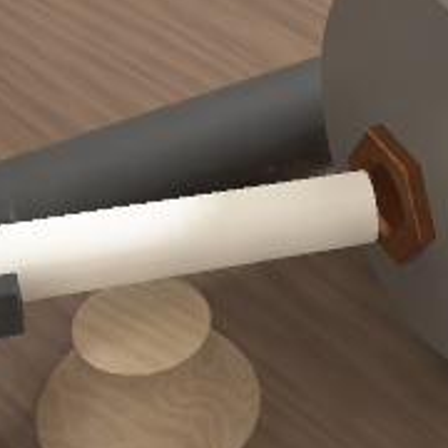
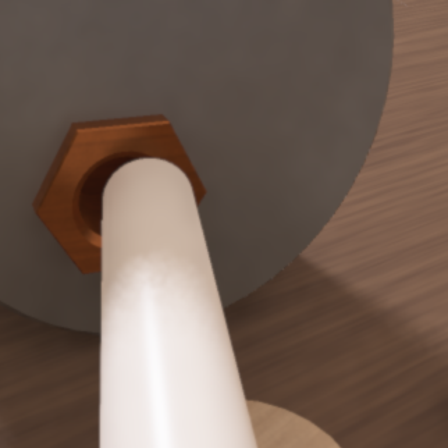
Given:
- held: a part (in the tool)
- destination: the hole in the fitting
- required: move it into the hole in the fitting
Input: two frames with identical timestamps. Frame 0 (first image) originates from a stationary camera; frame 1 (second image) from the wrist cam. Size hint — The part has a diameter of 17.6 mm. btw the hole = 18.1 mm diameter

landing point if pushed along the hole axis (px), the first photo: [389, 198]
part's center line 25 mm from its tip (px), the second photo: [155, 267]
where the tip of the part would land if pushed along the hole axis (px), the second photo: [139, 189]
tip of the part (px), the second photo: [147, 201]
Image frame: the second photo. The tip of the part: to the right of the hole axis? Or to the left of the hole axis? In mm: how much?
3.2 mm right
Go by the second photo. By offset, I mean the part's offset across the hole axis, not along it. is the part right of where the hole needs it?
yes
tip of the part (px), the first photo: [368, 206]
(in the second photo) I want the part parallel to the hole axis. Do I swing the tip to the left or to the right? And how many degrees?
14 deg left
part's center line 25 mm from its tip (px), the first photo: [266, 222]
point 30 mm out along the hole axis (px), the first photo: [272, 237]
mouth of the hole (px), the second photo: [123, 202]
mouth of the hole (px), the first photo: [382, 198]
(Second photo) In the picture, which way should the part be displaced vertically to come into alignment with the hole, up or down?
Down
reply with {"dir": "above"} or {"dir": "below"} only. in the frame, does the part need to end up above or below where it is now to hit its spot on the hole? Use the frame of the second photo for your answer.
{"dir": "below"}
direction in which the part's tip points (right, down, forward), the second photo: [0.00, -0.60, 0.80]
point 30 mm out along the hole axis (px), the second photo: [171, 277]
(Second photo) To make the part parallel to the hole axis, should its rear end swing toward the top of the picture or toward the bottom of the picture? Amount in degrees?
0 deg
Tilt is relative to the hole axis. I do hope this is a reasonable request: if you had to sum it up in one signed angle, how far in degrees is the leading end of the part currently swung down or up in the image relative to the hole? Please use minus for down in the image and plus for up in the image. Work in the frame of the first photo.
-10°
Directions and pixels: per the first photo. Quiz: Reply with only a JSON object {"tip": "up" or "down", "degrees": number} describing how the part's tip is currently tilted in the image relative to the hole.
{"tip": "down", "degrees": 10}
